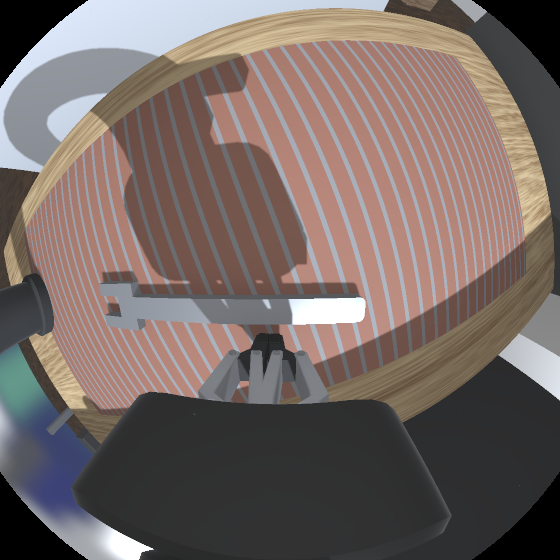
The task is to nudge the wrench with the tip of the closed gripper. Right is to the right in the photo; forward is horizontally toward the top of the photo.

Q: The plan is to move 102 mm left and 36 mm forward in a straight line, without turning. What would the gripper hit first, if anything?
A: The wrench
